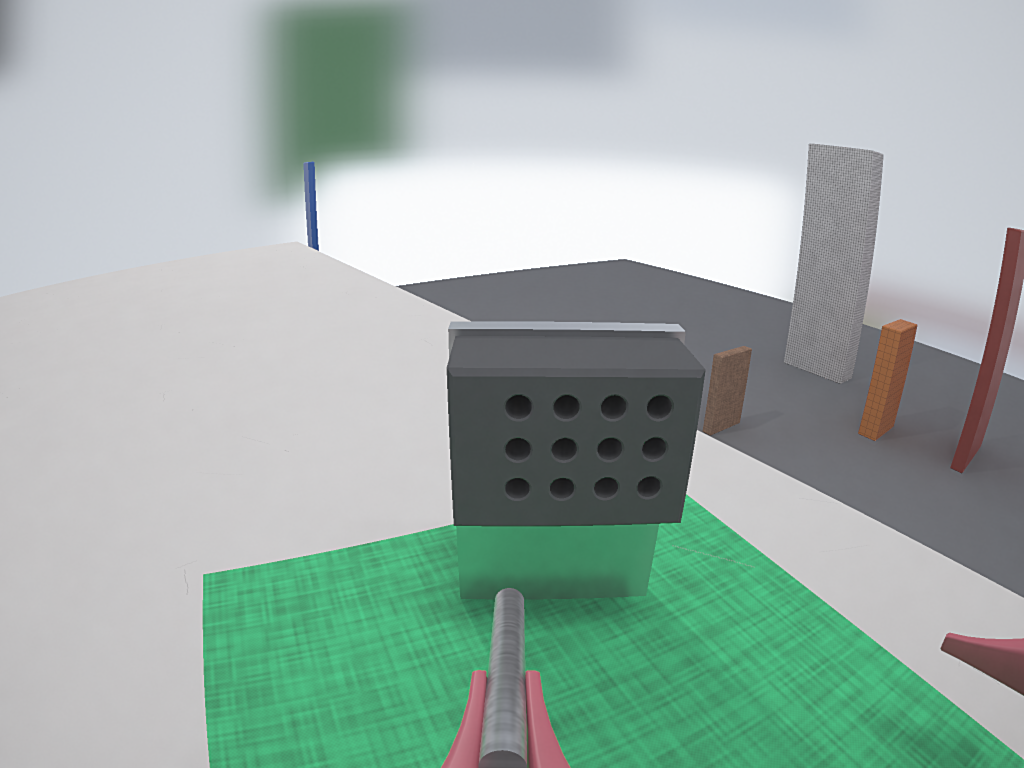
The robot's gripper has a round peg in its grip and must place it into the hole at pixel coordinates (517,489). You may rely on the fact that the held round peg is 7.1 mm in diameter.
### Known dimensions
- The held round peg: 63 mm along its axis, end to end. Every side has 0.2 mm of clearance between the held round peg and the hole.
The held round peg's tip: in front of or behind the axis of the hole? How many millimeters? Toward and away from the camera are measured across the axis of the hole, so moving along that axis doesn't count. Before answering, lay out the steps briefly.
Tip at (509, 601), hole at (517, 489)
Gap along the axis ≈ 44.5 mm
Pushed straight in, it lands at (509, 500)
Its miss has a component of 11.5 px away from the viewer
Scale that way ≈ 2.73 px/mm
Offset = 11.5 / 2.73 = 4.2 mm
So: Behind, 4.2 mm
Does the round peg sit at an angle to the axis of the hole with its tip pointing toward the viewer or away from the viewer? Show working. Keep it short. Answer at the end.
If it were straight, the round peg would be seen about 44° from end-on
It's seen about 24° from end-on
Its back end leans 44 - 24 = 20° toward the viewer, so its tip points away from the viewer
So: Away
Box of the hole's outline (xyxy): [505, 479, 529, 499]
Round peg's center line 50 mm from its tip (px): (504, 720)
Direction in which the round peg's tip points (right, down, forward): [0.01, -0.05, 1.00]
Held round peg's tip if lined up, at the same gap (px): (520, 588)
